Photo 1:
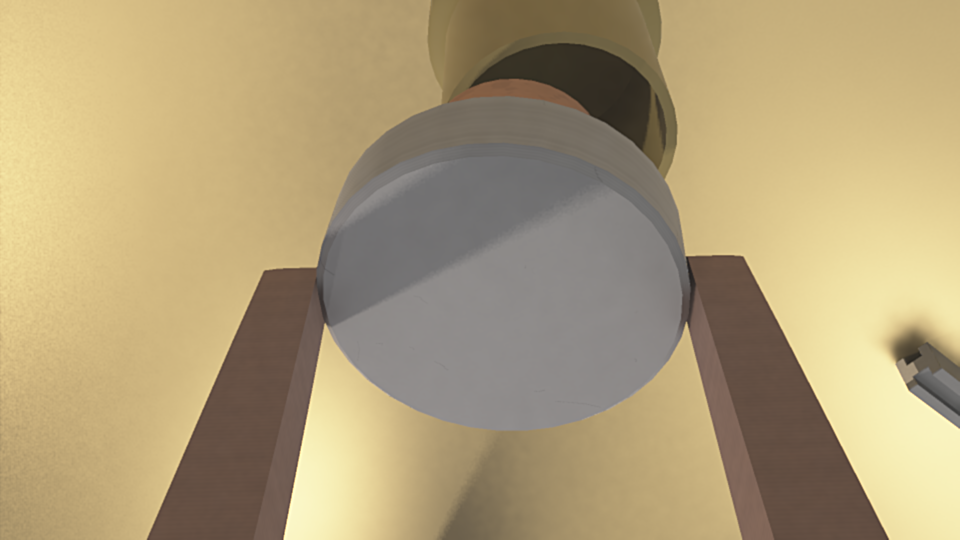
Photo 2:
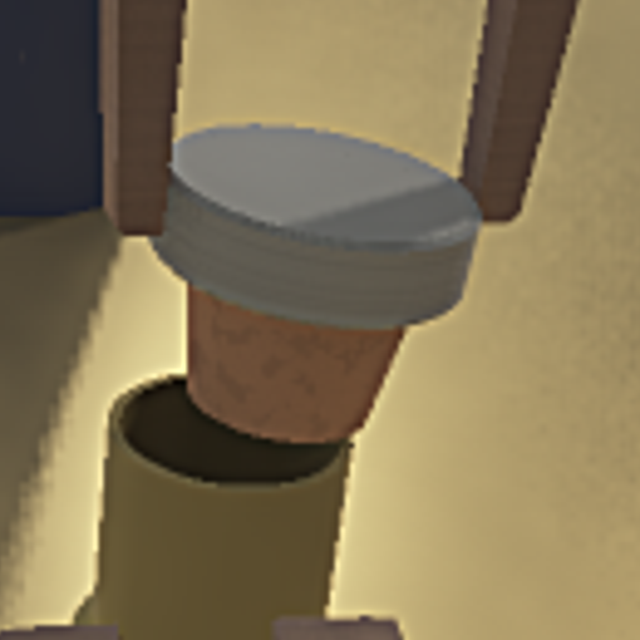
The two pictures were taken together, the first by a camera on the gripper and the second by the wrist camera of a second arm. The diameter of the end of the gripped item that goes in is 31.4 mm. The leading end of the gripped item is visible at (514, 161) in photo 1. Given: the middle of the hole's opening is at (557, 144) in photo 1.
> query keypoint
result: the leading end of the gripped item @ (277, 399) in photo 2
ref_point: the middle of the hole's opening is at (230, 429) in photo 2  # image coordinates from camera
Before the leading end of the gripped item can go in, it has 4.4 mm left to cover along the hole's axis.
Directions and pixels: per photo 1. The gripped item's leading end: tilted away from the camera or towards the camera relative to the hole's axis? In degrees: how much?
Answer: towards, 0.8°
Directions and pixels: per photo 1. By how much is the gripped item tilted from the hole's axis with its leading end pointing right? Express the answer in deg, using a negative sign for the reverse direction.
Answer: 4.5
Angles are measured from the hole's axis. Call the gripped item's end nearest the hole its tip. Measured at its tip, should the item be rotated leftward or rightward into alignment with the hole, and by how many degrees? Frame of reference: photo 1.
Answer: Leftward, 4.5°
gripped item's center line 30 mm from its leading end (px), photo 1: (501, 294)
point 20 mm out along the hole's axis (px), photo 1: (567, 220)
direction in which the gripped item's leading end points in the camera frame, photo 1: [0.08, -0.62, 0.78]
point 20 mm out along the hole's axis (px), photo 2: (245, 300)
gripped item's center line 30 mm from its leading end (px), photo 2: (318, 199)
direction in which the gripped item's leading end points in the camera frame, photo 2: [-0.15, 0.84, 0.53]
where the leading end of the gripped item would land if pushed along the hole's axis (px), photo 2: (274, 426)
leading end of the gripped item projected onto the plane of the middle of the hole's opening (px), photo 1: (513, 145)
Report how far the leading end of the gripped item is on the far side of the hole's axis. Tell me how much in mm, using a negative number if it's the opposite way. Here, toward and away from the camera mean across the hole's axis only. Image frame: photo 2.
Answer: 2
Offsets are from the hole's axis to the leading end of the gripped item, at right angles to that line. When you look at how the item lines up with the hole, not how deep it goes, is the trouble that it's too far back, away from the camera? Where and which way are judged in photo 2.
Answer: Yes
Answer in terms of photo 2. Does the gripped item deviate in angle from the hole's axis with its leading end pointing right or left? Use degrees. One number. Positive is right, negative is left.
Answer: -3.8
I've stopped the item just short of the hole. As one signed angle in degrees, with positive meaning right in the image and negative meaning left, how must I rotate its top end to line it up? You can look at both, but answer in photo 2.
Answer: -3.8°
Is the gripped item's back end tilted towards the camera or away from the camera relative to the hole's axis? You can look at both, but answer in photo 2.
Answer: away
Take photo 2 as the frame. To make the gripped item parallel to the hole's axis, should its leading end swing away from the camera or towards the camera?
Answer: away
